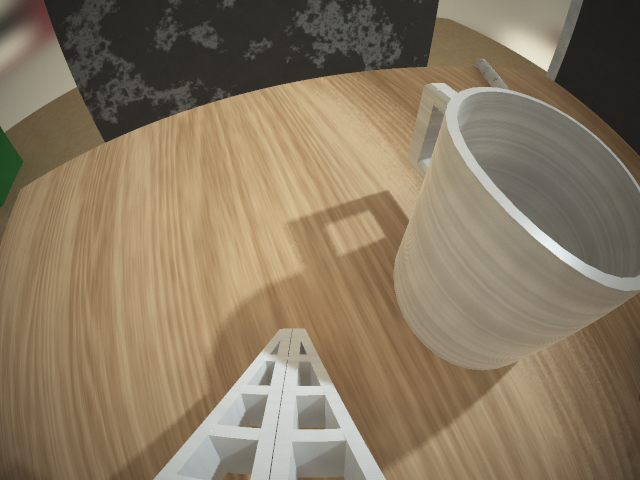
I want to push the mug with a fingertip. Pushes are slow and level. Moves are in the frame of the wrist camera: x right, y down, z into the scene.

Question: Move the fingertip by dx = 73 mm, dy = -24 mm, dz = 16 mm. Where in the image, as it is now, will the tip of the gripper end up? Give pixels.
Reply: (461, 265)

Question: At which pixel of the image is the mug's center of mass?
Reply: (501, 235)

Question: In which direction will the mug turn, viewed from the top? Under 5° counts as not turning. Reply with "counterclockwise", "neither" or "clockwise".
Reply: neither

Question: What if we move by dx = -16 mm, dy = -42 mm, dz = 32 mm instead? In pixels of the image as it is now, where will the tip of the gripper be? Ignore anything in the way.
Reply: (264, 225)
